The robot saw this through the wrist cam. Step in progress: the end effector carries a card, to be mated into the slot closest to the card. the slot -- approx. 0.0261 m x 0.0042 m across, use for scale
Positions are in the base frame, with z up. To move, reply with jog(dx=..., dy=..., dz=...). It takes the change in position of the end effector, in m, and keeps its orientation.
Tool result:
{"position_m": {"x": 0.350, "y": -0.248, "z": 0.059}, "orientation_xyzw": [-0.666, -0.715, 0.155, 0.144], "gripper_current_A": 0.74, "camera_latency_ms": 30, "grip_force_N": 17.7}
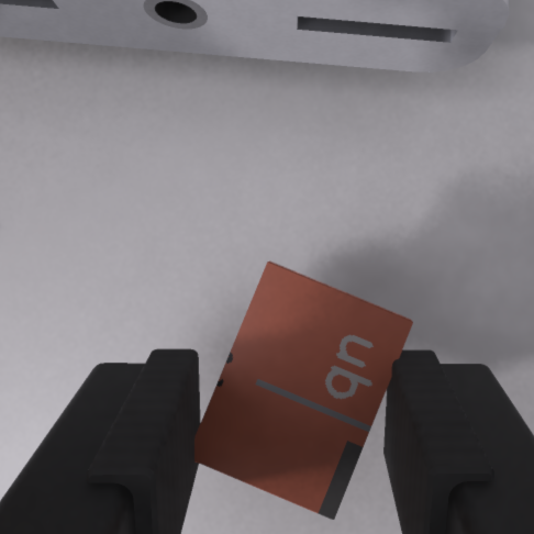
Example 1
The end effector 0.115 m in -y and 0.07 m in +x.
jog(dx=0.070, dy=-0.115, dz=0.000)
